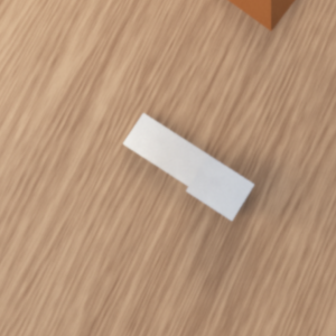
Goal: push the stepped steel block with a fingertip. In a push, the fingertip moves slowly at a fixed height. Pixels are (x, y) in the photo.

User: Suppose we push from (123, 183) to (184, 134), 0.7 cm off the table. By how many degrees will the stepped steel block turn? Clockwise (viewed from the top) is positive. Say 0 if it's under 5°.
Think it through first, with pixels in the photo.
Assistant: In the photo, it goes mostly right.
The center of mass is at (204, 174).
The push's line passes above the center of mass.
Pushing right, above the center of mass, turns it clockwise.
Answer: 46
